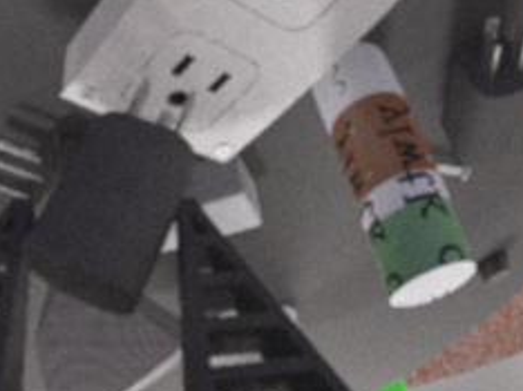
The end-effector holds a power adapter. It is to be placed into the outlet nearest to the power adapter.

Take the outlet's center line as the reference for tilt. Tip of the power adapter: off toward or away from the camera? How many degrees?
Toward, 4°

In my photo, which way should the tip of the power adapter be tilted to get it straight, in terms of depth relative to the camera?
Away from the camera

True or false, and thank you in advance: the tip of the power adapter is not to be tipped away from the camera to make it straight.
False

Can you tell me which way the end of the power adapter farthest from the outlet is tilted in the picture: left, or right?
Left

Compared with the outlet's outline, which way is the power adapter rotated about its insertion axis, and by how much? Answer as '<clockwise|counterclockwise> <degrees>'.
counterclockwise 32

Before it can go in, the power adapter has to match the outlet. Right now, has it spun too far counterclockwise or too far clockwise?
counterclockwise

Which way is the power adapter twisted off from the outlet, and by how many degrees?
Counterclockwise, 32°

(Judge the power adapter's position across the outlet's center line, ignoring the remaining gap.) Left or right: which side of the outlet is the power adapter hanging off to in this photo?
left

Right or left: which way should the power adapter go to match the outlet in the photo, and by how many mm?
Right, 6.2 mm

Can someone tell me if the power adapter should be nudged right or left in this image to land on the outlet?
It should be nudged right.
